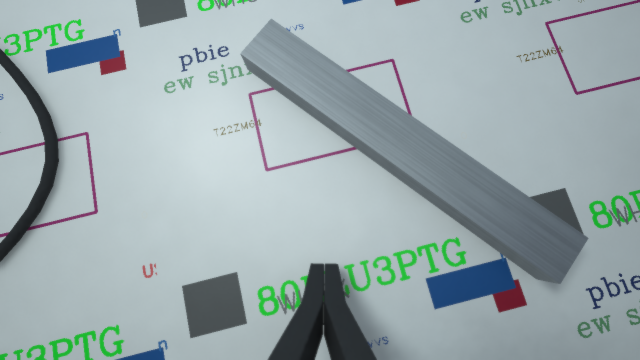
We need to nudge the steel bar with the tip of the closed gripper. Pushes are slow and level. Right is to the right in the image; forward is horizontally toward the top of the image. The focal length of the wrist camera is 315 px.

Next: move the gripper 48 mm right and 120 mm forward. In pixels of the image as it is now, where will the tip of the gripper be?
(413, 48)

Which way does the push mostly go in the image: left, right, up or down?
up

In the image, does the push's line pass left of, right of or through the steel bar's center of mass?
Left of it

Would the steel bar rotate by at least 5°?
Yes
